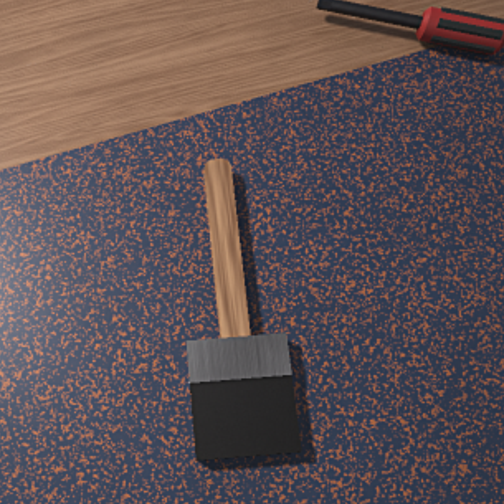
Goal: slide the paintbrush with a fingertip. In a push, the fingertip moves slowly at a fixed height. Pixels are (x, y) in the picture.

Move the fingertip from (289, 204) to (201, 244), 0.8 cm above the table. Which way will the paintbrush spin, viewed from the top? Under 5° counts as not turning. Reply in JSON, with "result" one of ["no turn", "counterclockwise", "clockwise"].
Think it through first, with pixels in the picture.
In the picture, it goes mostly left.
The center of mass is at (235, 338).
The push's line passes above the center of mass.
Pushing left, above the center of mass, turns it counterclockwise.
Answer: {"result": "counterclockwise"}
